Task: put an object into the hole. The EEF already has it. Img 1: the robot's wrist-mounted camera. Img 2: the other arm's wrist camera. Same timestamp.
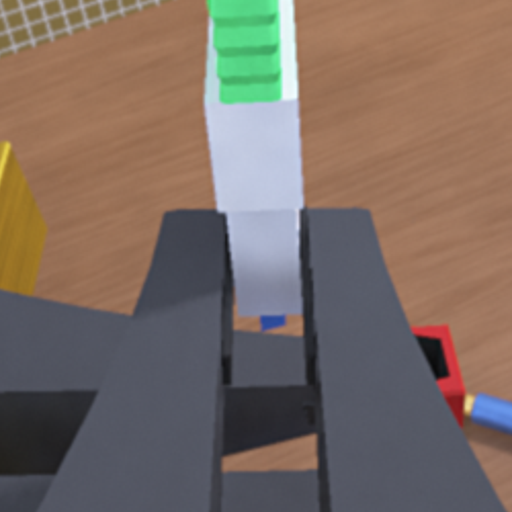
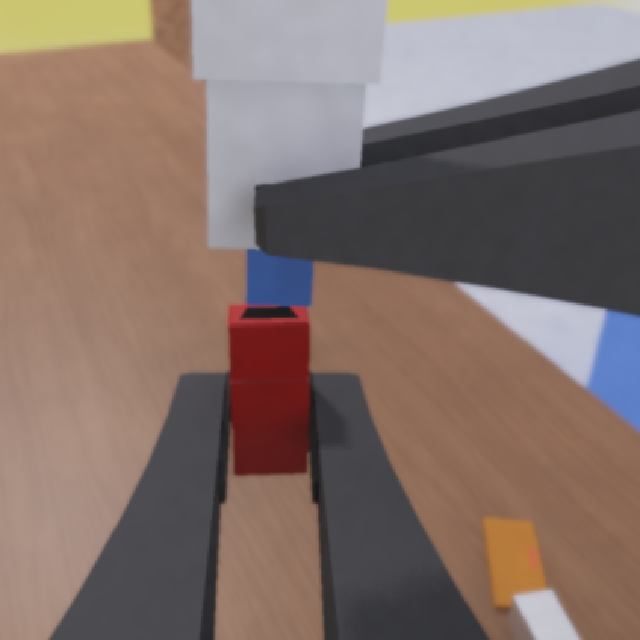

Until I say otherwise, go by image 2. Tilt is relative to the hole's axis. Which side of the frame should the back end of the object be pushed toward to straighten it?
Left

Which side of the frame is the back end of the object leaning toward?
Right

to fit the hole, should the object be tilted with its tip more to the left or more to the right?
right

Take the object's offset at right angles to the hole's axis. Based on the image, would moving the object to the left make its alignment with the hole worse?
No

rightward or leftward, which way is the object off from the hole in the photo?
rightward

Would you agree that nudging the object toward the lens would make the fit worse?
Yes

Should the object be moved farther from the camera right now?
Yes
